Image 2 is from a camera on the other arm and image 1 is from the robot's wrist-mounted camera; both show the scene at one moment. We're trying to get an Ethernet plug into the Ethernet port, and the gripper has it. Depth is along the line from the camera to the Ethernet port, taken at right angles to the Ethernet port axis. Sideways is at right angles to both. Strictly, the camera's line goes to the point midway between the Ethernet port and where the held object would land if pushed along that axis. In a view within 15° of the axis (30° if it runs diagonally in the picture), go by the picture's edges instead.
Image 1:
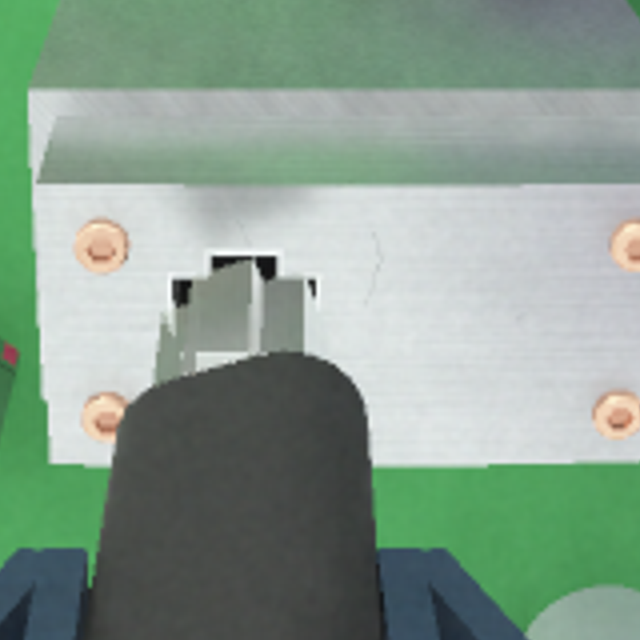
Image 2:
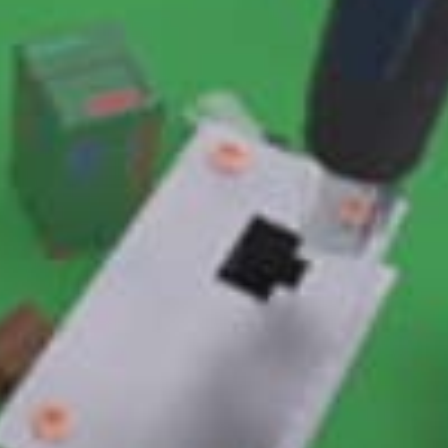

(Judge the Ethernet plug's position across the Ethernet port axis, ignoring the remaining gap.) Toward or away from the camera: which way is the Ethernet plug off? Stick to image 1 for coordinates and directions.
Toward the camera

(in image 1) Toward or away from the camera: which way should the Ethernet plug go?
Away from the camera

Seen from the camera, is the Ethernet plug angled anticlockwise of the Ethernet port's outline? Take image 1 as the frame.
Yes

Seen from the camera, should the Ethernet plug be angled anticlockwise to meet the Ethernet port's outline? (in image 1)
No

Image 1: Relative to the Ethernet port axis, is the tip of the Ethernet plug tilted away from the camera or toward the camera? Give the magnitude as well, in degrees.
Toward, 2°
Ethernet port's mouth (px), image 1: (244, 315)
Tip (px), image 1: (246, 324)
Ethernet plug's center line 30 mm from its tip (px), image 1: (235, 559)
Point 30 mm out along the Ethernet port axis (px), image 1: (242, 508)
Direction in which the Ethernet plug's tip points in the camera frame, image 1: [0.03, -0.36, 0.93]
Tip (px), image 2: (330, 215)
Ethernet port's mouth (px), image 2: (260, 257)
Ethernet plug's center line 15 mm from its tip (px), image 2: (362, 123)
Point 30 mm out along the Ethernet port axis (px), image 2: (317, 89)
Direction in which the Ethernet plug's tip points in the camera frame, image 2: [0.05, 0.61, 0.79]
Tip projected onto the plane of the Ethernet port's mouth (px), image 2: (304, 279)
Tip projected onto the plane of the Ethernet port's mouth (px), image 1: (246, 253)
